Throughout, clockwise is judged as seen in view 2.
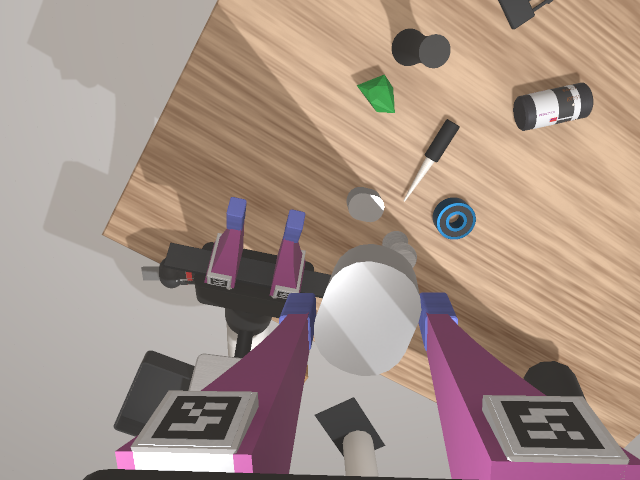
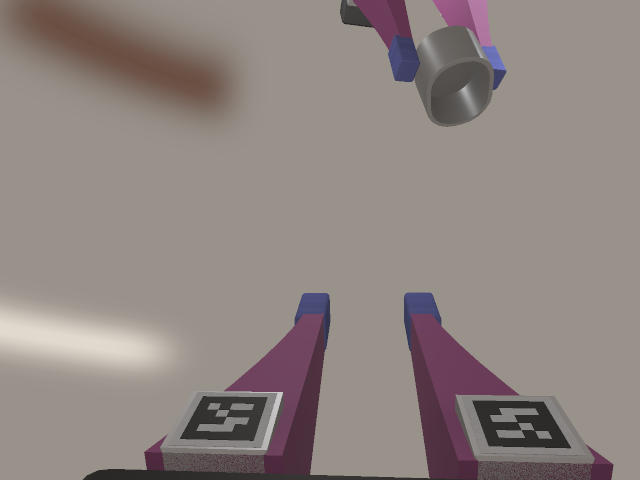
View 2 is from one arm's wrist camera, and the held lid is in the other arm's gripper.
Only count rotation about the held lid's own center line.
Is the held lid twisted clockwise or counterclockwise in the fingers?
Counterclockwise
